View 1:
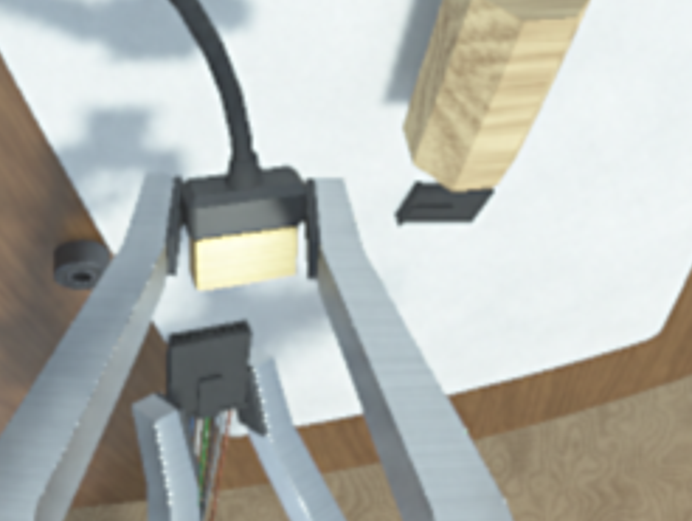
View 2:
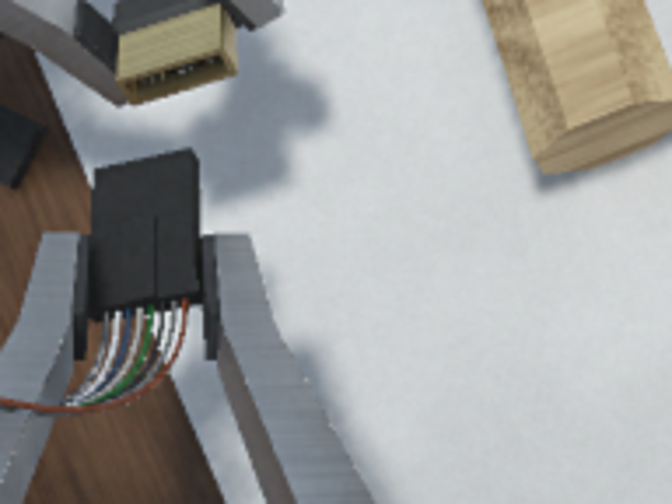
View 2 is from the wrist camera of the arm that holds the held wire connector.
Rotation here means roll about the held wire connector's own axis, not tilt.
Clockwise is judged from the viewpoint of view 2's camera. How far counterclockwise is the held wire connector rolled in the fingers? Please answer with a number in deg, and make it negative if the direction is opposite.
21
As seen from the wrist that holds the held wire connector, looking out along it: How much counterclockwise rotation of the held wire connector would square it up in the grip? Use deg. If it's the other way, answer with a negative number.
-21
